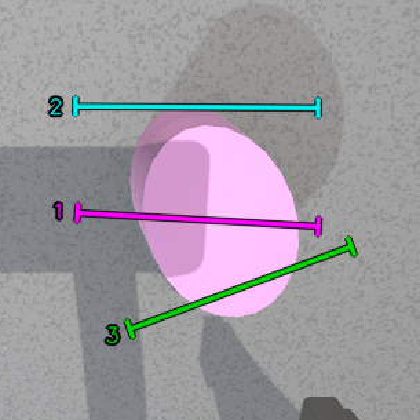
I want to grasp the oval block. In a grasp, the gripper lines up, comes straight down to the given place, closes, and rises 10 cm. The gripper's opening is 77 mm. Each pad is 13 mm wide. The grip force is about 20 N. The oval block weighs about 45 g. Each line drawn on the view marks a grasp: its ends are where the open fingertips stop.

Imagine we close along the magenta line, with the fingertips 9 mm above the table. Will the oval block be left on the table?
No
